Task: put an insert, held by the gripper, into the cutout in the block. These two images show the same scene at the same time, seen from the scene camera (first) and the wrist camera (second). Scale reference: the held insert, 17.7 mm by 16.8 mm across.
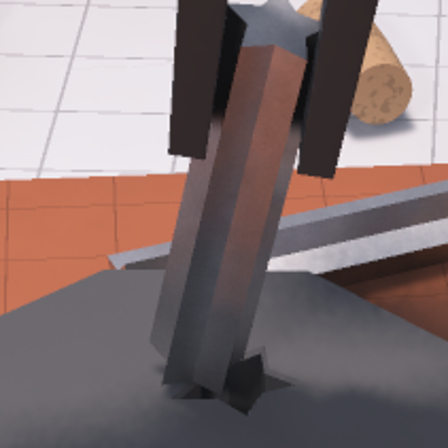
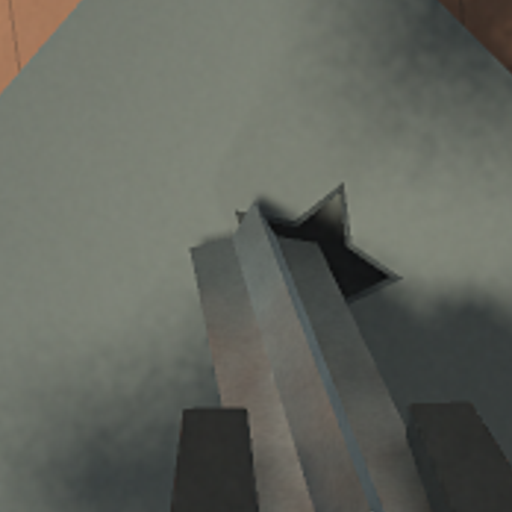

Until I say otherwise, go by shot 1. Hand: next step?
Swing the insert's tail end 11.3 degrees to the left and 15.8 degrees further from the camera, pivoting on its tip. Turn it 21.5 degrees clockwise, as seen from its tail end. Shift the insert 7.0 mm to the right and 1.8 mm nearer to the camera. Then slide it straight in.
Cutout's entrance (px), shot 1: [234, 379]
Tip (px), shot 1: [195, 361]
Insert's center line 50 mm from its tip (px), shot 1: [241, 170]
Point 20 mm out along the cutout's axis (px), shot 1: [230, 287]
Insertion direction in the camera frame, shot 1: [-0.07, 0.84, 0.54]
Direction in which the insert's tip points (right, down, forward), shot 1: [-0.32, 0.66, 0.68]
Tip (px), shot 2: [253, 265]
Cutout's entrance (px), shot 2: [307, 271]
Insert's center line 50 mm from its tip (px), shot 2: [306, 425]
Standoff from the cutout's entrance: 3.2 mm
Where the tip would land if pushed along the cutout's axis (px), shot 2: [256, 263]
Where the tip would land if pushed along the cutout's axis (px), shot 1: [195, 375]
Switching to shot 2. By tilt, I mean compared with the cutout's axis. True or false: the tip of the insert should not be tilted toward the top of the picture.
True
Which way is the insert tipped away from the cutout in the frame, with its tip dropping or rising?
rising
